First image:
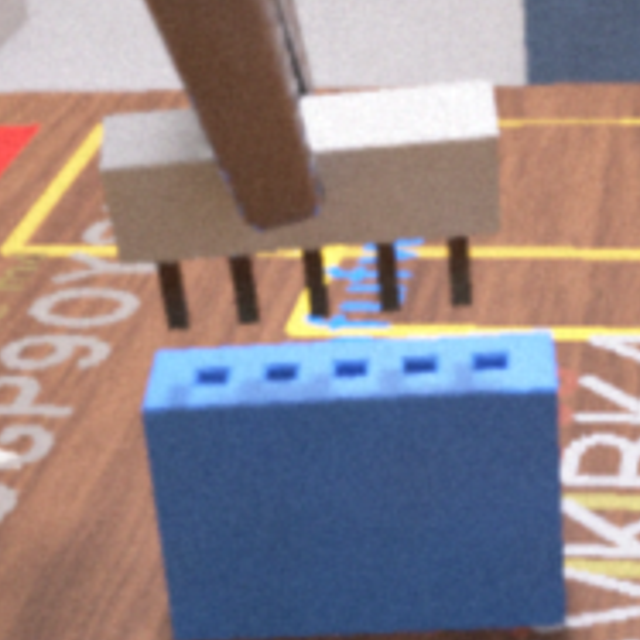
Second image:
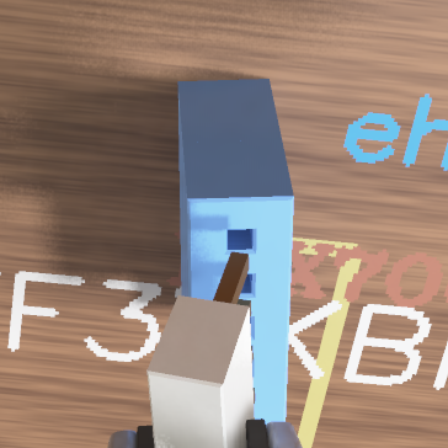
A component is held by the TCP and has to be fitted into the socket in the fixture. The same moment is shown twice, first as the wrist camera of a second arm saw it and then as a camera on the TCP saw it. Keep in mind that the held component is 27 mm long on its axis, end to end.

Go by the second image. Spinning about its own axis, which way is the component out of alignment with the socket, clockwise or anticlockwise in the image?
It's out anticlockwise.

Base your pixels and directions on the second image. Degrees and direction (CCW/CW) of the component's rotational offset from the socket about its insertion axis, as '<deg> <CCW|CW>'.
2.8 CCW

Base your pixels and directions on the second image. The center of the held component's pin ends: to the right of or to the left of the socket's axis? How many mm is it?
Right, 0.4 mm

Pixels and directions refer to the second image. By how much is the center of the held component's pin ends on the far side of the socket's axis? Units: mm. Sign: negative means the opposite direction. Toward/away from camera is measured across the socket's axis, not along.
-2.8

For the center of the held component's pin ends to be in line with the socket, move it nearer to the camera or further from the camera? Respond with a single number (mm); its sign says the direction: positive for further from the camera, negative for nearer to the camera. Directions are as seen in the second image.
2.8

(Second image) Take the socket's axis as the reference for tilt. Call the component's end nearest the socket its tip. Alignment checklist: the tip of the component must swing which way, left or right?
left

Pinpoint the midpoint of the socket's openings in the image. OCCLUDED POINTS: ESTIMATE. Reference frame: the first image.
(349, 368)

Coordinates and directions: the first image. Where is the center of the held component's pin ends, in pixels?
(319, 311)

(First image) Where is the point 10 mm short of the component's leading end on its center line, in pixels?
(311, 245)

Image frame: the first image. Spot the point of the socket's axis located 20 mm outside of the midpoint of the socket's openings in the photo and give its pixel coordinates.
(335, 207)

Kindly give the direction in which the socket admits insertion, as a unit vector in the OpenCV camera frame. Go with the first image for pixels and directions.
[0.09, 0.88, 0.47]

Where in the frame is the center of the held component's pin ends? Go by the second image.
(244, 350)

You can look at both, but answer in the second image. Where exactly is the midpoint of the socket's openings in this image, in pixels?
(239, 328)

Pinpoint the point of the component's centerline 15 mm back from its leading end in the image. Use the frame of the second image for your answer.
(218, 430)

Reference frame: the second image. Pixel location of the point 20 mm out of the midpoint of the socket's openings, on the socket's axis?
(252, 435)

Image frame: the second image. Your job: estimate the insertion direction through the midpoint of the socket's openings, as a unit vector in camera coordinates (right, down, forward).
[0.01, -0.46, 0.89]

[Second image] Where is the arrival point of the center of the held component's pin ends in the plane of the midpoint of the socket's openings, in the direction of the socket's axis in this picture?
(240, 313)

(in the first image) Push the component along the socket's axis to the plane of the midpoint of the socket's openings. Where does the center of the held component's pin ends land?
(325, 369)
